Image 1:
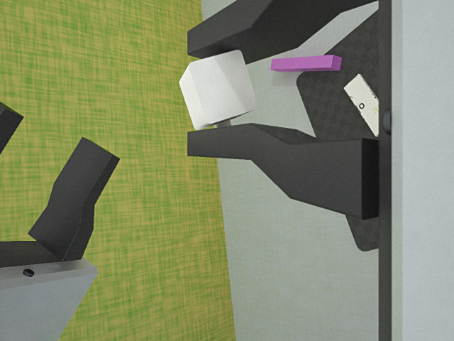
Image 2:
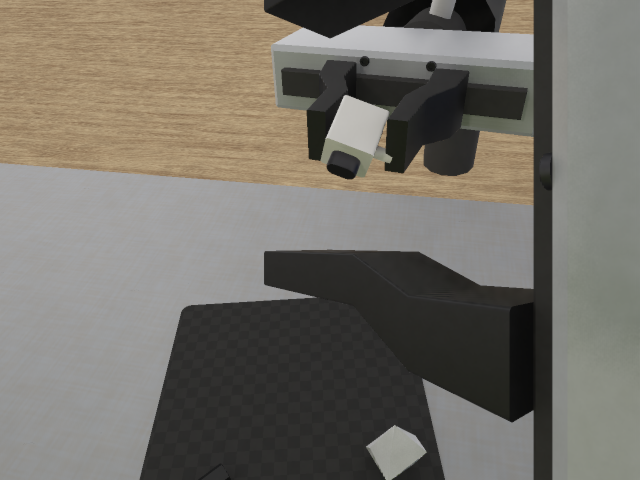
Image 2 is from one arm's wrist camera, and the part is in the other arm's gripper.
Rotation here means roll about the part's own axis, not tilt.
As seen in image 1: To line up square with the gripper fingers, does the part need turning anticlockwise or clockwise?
clockwise
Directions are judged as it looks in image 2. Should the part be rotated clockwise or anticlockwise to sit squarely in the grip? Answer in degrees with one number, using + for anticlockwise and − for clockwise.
19
